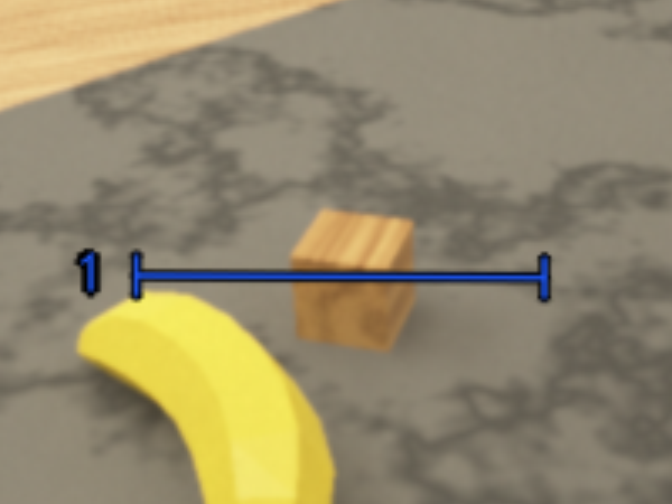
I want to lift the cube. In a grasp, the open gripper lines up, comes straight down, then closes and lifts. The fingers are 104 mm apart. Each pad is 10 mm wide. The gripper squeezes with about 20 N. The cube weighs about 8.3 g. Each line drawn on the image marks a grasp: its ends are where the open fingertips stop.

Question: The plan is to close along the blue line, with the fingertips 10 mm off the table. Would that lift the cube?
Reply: Yes.
